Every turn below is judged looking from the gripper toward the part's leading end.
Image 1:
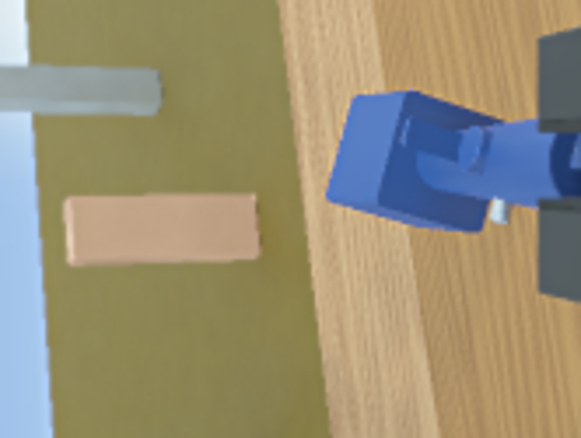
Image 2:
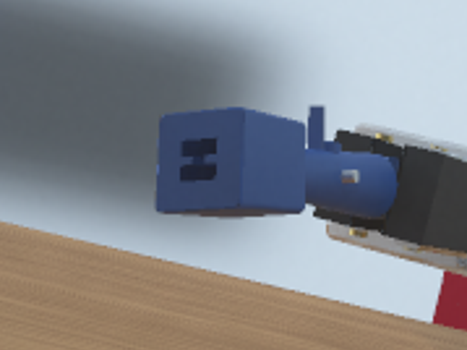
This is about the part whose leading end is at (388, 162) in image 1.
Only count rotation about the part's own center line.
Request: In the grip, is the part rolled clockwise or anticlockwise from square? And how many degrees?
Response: clockwise, 16 deg
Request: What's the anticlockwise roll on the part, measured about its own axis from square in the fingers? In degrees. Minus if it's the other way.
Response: -16
